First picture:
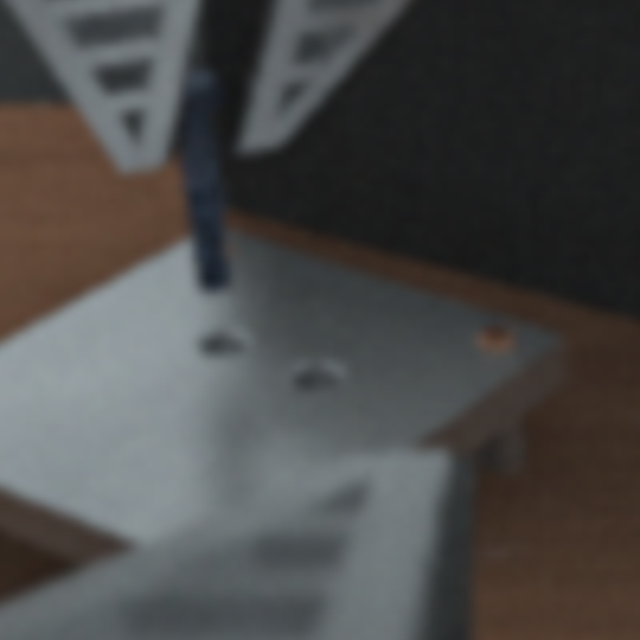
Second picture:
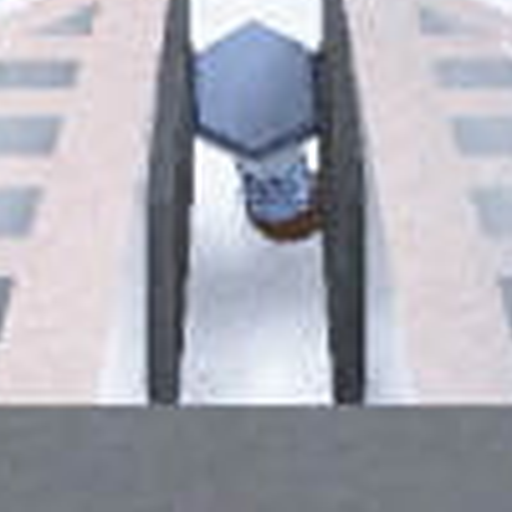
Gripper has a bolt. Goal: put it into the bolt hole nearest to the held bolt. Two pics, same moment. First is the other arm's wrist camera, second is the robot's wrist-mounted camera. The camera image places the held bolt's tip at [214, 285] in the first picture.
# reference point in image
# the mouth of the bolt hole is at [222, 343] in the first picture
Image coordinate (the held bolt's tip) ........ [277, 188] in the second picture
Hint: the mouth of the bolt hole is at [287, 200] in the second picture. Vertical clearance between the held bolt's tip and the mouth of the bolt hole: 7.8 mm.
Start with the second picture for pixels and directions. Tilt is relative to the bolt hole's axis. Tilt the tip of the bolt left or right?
Left
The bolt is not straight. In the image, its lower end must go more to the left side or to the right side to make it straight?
left
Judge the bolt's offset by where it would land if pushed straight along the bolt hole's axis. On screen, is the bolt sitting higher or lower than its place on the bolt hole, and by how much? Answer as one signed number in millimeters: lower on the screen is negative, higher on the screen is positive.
-0.8 mm
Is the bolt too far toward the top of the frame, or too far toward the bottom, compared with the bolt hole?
Too far toward the bottom
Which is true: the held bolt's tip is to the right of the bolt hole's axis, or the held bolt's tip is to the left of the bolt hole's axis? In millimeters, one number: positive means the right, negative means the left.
-0.5
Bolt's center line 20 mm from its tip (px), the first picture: [192, 121]
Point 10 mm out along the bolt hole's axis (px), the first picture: [215, 264]
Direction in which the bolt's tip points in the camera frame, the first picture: [0.05, 0.88, 0.47]
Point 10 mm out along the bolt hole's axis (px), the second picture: [286, 166]
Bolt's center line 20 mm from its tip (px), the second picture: [259, 109]
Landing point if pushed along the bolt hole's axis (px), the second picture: [279, 213]
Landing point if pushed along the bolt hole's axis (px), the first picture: [220, 347]
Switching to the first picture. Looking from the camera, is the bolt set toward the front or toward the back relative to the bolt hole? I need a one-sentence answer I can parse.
It is set toward the front.
